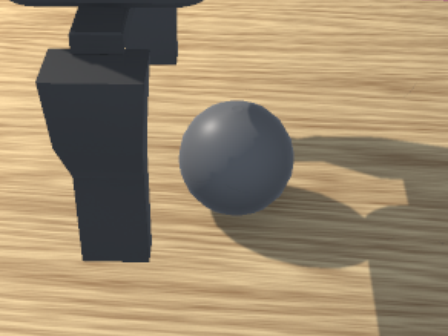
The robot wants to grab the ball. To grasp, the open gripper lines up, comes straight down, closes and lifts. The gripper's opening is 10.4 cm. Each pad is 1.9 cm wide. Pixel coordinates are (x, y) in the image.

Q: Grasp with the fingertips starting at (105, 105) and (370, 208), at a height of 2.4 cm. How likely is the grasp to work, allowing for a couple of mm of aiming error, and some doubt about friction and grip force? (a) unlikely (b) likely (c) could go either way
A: c
